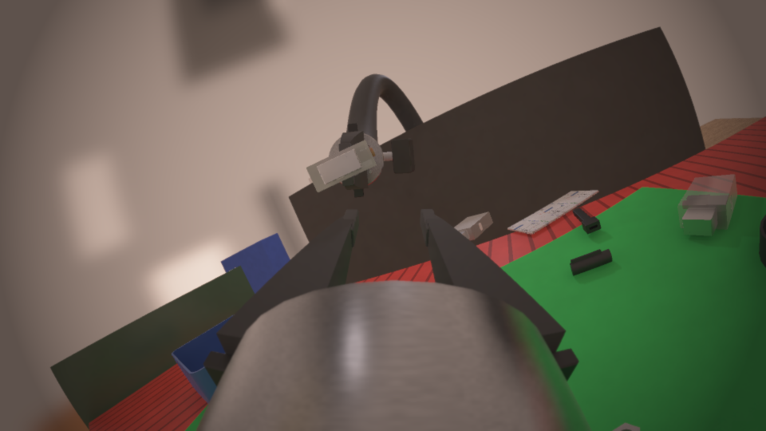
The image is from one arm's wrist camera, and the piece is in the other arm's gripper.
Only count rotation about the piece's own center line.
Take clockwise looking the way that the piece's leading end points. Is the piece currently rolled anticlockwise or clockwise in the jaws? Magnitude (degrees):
19° clockwise
